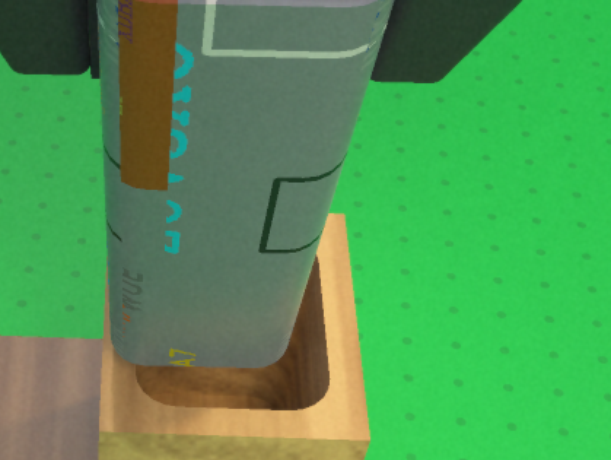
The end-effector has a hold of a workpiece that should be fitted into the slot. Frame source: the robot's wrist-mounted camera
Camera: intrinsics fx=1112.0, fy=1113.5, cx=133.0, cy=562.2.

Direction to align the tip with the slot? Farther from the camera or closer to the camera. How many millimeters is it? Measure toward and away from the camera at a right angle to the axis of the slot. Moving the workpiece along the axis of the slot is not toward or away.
Closer, 1.4 mm
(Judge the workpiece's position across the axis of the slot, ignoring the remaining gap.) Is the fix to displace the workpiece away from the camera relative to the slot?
No
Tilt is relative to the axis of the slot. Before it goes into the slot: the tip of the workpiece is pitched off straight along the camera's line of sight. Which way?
Away from the lens
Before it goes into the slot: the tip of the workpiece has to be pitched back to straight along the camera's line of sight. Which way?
Toward the lens
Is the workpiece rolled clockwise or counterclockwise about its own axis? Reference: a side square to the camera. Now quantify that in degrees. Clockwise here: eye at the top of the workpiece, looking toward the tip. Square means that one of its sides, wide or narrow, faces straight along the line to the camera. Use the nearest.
Counterclockwise, 5°
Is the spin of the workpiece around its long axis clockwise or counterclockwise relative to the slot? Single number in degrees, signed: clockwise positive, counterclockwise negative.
0
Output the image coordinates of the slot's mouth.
[230, 314]
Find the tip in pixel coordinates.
[200, 261]
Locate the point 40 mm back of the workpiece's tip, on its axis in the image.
[226, 38]
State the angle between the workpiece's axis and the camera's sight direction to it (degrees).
30°
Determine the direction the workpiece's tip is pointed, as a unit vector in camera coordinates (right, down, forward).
[0.00, 0.25, 0.97]
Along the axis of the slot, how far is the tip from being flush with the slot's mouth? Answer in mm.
7.3 mm
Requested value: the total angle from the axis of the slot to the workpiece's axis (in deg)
17°
